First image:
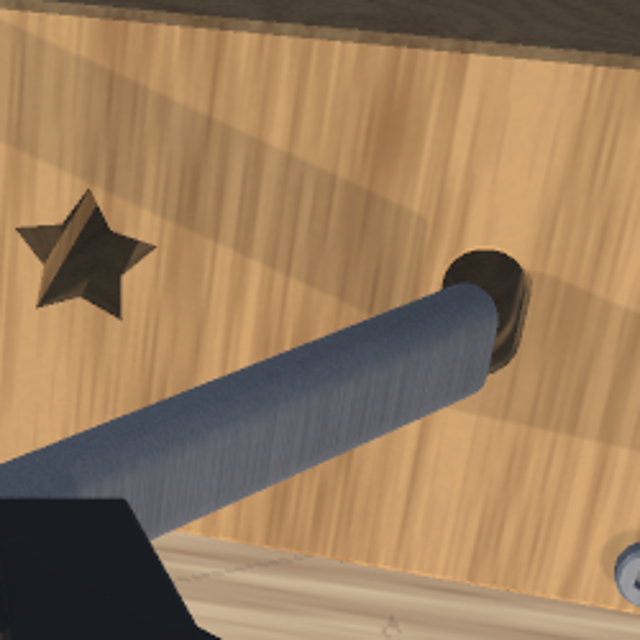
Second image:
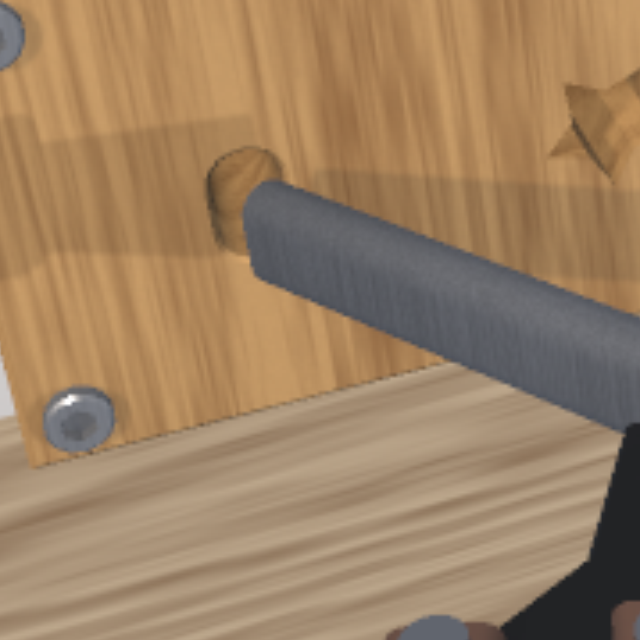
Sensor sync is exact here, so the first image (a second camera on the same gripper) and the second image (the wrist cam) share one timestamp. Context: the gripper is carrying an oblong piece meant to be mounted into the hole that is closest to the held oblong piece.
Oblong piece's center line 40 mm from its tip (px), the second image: x=597, y=362
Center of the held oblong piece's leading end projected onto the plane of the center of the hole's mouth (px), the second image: x=262, y=201
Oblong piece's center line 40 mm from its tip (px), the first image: x=137, y=478
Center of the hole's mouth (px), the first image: x=478, y=312

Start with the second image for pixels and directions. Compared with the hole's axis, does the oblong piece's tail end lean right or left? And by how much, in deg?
Right, 34°

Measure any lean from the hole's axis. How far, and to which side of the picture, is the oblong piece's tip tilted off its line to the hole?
34° to the left

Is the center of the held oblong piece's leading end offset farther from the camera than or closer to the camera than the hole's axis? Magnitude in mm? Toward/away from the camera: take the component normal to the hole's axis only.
Closer, 0.2 mm
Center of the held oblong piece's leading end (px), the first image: x=463, y=340

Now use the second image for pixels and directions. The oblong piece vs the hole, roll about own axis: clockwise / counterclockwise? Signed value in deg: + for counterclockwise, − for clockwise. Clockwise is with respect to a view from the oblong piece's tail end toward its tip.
0
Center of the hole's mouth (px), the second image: x=251, y=206

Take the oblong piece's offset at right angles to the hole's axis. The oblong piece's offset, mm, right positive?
1.1 mm

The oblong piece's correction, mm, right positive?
-1.1 mm
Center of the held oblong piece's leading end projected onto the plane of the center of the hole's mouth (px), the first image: x=465, y=313
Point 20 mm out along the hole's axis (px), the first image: x=472, y=411
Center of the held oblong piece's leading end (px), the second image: x=270, y=230
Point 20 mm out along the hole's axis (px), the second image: x=280, y=314
